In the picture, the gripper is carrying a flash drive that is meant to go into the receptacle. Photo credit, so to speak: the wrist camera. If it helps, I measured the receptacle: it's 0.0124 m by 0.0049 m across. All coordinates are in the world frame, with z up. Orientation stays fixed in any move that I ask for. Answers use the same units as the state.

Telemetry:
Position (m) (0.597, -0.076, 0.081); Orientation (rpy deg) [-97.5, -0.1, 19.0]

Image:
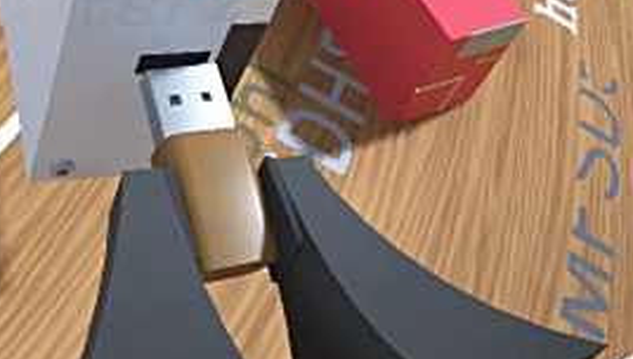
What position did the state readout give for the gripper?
(0.597, -0.076, 0.081)
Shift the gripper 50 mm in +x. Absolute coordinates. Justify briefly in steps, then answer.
Now at (0.597, -0.076, 0.081)
Move by (0.050, 0.000, 0.000)
x: 0.597 + 0.050 = 0.647
y: -0.076 + 0.000 = -0.076
z: 0.081 + 0.000 = 0.081
=> (0.647, -0.076, 0.081)
